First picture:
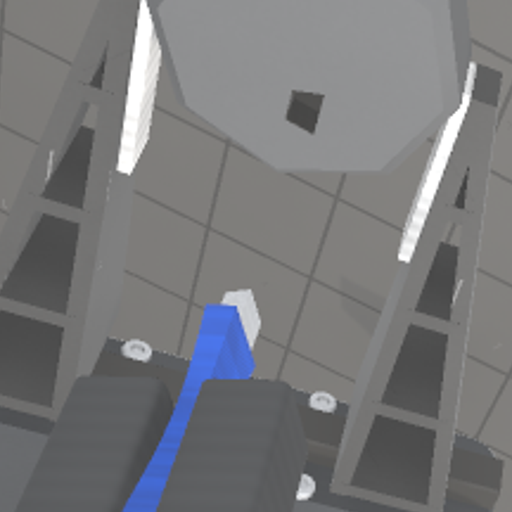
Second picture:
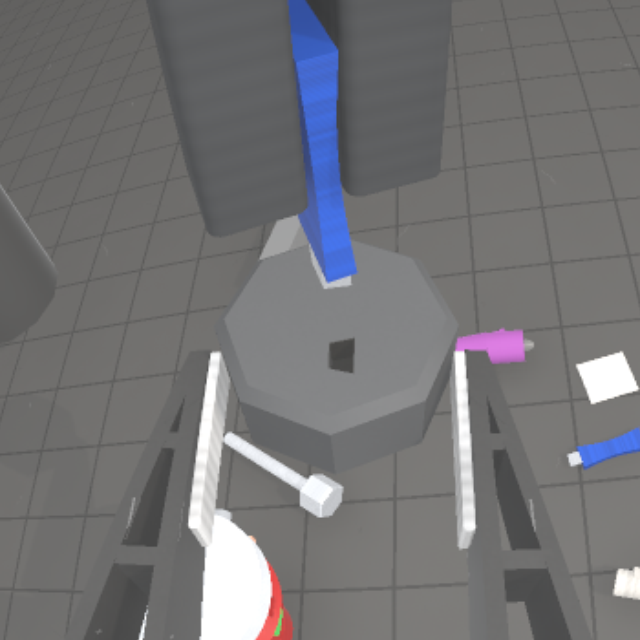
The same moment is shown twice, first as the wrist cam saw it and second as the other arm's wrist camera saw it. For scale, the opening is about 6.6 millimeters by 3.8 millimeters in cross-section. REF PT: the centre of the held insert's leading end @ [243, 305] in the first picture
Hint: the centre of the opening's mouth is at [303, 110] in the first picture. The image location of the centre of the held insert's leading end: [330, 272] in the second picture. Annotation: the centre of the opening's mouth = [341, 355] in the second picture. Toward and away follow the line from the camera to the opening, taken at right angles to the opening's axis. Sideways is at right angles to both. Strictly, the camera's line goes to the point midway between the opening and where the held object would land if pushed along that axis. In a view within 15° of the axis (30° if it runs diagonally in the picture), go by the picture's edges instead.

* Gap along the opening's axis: 29 mm
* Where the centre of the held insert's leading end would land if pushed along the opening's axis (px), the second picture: [342, 401]

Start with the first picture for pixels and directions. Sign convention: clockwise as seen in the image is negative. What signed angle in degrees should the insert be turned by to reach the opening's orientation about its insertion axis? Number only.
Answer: -22

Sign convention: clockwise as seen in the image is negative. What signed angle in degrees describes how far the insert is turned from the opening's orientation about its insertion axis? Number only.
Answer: 22
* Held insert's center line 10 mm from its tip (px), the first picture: [219, 367]
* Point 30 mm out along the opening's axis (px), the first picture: [250, 257]
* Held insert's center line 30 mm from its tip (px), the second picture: [303, 63]
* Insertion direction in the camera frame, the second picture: [0.00, 0.51, 0.86]

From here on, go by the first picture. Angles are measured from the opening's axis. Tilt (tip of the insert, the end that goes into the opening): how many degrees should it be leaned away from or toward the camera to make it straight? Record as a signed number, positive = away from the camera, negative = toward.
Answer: 3°

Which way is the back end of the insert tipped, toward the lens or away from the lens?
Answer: Away from the lens
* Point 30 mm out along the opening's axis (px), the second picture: [329, 218]

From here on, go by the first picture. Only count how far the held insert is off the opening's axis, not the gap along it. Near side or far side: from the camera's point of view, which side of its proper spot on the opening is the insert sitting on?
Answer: Far side

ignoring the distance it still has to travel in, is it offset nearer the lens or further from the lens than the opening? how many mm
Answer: further from the lens, 8 mm
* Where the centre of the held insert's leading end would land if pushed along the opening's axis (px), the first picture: [294, 159]

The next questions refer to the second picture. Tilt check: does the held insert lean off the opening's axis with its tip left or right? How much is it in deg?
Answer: Right, 2 degrees

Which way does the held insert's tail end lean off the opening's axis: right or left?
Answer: Left

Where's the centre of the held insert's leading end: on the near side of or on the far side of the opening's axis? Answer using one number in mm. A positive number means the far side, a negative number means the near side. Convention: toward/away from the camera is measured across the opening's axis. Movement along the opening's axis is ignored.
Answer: -8

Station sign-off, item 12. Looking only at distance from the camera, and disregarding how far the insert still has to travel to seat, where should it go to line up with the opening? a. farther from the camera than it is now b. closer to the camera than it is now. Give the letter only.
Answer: a
